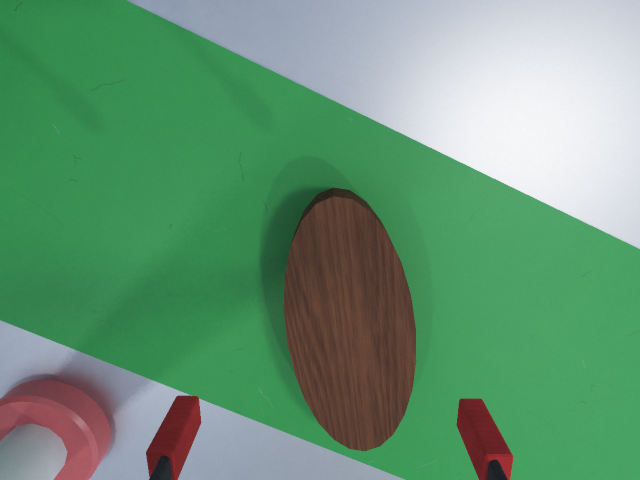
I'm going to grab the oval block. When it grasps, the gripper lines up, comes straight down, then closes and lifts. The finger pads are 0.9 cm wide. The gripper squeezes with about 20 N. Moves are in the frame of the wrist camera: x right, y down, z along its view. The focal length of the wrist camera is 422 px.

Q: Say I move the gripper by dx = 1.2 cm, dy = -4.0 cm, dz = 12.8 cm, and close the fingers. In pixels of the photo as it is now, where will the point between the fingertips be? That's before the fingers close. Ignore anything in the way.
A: (342, 268)

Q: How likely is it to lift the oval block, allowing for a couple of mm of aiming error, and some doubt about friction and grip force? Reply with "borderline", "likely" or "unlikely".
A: likely
